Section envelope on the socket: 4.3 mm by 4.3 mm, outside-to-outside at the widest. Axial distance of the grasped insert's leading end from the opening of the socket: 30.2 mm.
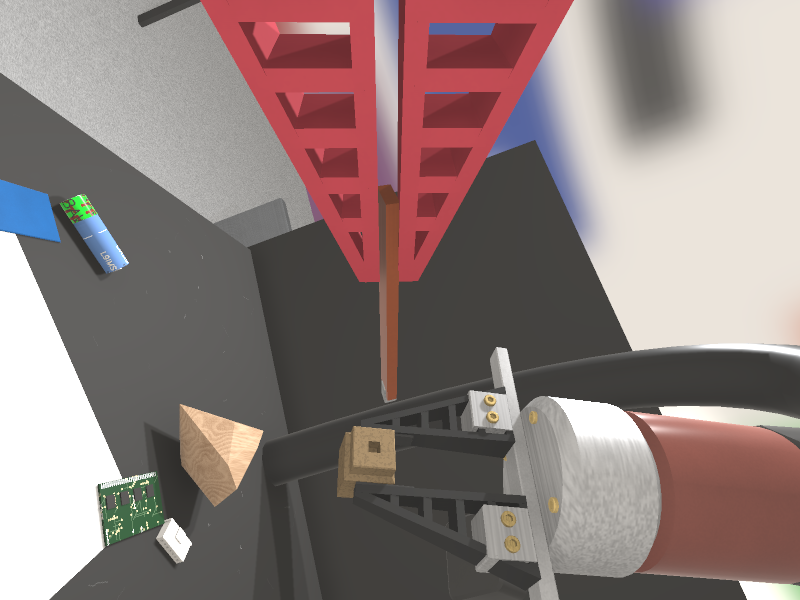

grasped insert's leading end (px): (388, 398)
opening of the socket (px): (374, 446)
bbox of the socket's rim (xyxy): [368, 440, 380, 453]
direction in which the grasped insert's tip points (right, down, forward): [-0.02, 0.71, 0.70]
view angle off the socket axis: 31°
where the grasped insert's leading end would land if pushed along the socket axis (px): (367, 446)
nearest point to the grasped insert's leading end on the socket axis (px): (396, 399)

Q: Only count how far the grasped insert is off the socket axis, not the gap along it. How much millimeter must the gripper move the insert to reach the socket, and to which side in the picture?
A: 2 mm to the right

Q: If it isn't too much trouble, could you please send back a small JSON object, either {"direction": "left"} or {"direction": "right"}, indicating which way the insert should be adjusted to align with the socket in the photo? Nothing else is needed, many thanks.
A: {"direction": "right"}

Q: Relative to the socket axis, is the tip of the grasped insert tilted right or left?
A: right

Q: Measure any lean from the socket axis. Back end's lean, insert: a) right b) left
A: b

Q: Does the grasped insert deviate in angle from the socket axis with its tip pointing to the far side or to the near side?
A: far side

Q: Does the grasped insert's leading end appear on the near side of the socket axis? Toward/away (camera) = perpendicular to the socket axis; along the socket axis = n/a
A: yes

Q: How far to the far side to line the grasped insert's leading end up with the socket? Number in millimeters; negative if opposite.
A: 1

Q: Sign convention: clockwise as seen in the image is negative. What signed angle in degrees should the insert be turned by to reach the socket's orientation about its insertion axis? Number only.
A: -14

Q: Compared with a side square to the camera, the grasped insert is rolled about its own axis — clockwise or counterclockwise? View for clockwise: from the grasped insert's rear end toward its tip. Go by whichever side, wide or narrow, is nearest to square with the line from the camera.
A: counterclockwise
